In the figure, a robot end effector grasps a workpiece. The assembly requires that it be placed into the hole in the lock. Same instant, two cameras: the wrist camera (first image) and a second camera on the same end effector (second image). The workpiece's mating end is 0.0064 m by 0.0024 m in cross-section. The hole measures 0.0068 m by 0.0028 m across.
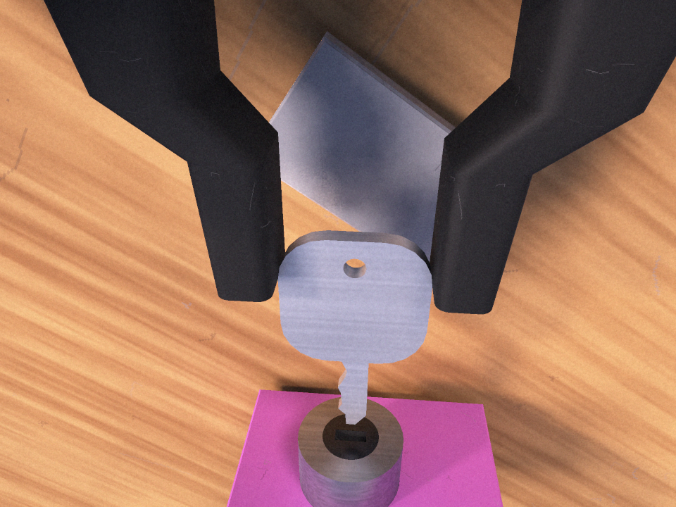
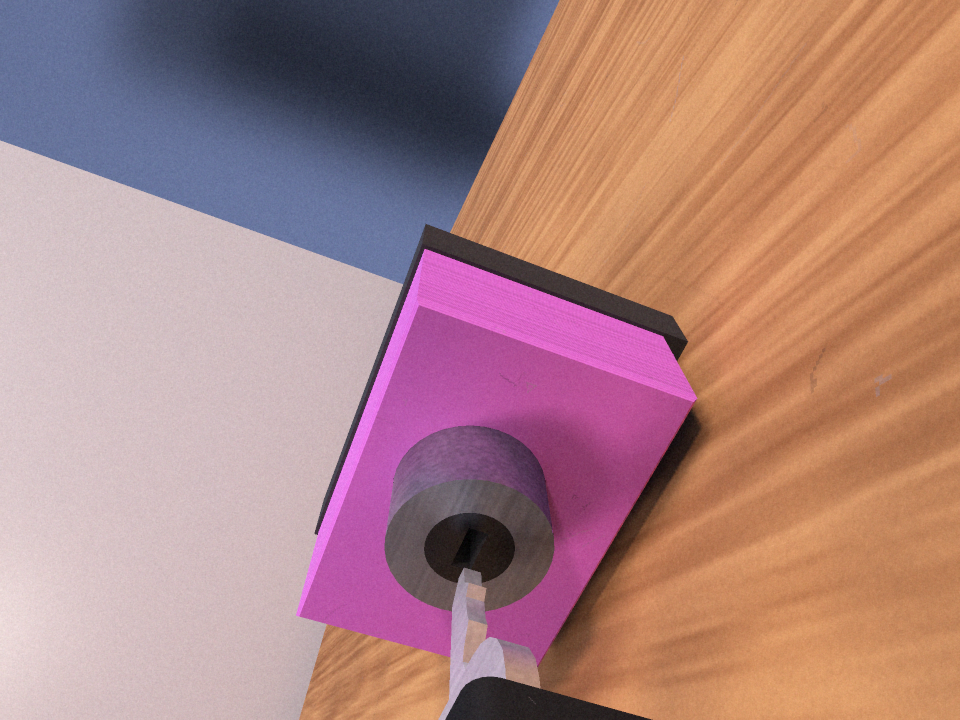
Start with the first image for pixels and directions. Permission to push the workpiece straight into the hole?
Yes. It's lined up and straight, so push it straight in.

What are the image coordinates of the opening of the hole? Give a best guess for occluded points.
[350, 435]

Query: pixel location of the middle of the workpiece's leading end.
[350, 419]

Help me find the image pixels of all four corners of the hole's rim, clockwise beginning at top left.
[335, 429], [366, 431], [365, 442], [334, 440]

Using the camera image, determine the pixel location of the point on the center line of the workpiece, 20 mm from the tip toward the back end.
[352, 349]

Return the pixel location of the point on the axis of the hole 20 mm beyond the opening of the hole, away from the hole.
[352, 368]

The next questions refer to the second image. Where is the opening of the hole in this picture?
[469, 549]

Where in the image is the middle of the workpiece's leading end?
[469, 575]

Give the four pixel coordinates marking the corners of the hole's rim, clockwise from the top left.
[468, 527], [488, 533], [470, 570], [451, 564]

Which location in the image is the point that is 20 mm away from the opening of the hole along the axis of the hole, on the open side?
[469, 668]

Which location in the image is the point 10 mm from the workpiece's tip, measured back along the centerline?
[469, 634]

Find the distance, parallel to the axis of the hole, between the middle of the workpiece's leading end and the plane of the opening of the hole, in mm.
5.1 mm

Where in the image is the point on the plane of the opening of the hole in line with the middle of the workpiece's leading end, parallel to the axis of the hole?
[469, 549]

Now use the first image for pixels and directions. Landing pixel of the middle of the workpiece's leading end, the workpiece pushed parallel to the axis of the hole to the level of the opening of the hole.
[350, 435]
